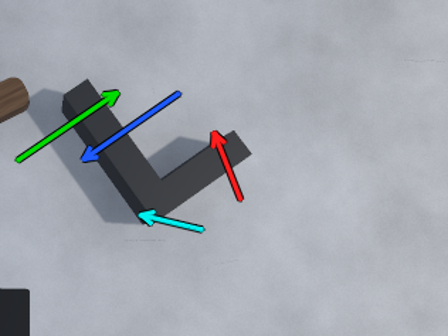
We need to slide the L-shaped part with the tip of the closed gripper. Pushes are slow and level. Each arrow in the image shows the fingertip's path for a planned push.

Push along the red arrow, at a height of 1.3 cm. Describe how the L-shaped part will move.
It slides, and turns counterclockwise by about 30° (seen from above).
